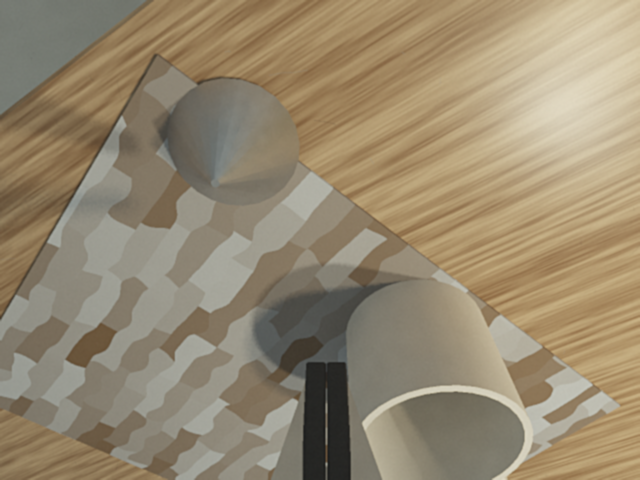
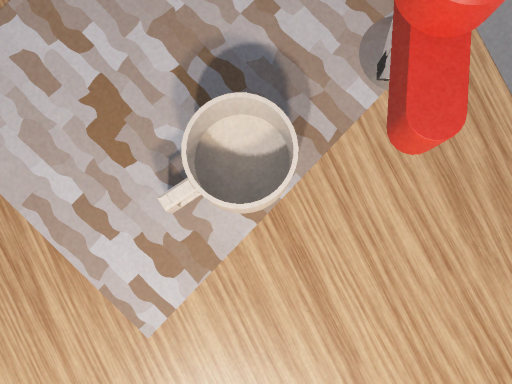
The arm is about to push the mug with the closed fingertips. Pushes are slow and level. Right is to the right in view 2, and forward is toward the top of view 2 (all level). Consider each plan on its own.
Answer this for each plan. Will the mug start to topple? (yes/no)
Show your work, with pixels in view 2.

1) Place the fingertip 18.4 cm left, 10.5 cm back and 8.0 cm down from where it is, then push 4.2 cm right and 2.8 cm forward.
Center of mass: (235, 161)
Path: (129, 229) to (184, 193)
The push is 3.8 cm up, and the edge of the base is 4.8 cm past the center of mass.
Tipping takes table friction over about 1.3, and most tables have less.
Answer: no

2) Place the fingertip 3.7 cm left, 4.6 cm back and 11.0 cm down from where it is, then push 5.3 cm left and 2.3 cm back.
Center of mass: (235, 161)
Path: (316, 158) to (251, 185)
The push is 0.7 cm up, and the edge of the base is 3.7 cm past the center of mass.
Tipping takes table friction over about 5.3, and most tables have less.
Answer: no

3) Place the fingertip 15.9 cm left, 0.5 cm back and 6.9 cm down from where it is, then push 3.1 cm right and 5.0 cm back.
Center of mass: (235, 161)
Path: (160, 98) to (201, 164)
The push is 4.9 cm up, and the edge of the base is 4.2 cm past the center of mass.
Tipping takes table friction over about 0.9, and most tables have less.
Answer: no

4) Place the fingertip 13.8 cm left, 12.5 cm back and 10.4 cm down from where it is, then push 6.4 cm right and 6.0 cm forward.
Center of mass: (235, 161)
Path: (191, 255) to (270, 180)
The push is 1.4 cm up, and the edge of the base is 4.6 cm past the center of mass.
Tipping takes table friction over about 3.3, and most tables have less.
Answer: no

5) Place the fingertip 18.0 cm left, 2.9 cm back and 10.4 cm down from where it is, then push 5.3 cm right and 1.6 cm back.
Center of mass: (235, 161)
Path: (140, 136) to (206, 156)
The push is 1.4 cm up, and the edge of the base is 4.6 cm past the center of mass.
Tipping takes table friction over about 3.3, and most tables have less.
Answer: no
